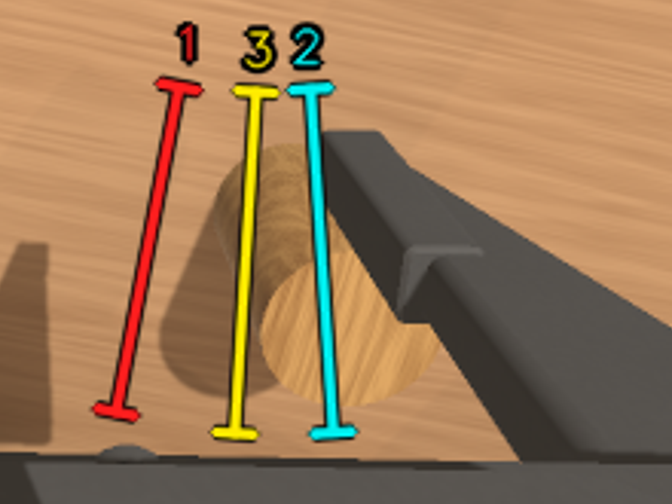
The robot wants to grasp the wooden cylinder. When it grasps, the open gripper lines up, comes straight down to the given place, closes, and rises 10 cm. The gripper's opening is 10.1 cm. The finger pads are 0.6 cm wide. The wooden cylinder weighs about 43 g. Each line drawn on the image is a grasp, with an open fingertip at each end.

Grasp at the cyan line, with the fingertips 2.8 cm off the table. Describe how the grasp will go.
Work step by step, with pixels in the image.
Open fingertips: (310, 89) and (333, 432)
Way in: clear.
The fingers overlap it by 2.3 cm from their tips.
Width at the pads: 4.1 cm
Once gripped, the pads press on it head-on.
Weight: about 43 g
Center of mass: (316, 264), 0.1 cm horizontally from the middle of where it's gripped
The pads can hold that.
Answer: It's held firmly, and lifts cleanly.
